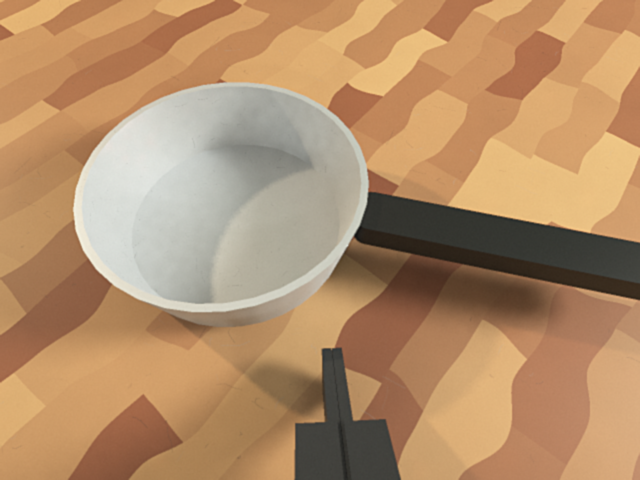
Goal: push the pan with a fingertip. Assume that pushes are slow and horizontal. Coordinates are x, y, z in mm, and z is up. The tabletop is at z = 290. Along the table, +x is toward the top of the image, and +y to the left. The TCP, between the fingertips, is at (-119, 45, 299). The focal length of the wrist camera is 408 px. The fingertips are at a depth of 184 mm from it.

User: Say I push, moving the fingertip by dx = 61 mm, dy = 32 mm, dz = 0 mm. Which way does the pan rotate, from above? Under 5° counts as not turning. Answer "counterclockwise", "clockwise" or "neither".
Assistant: neither
